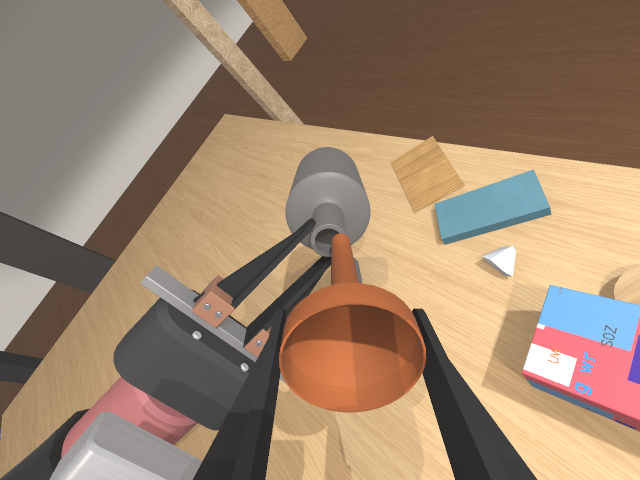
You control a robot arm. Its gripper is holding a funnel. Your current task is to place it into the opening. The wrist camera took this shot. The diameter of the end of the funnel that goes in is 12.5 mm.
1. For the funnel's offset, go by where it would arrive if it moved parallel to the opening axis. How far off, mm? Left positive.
-6.7 mm
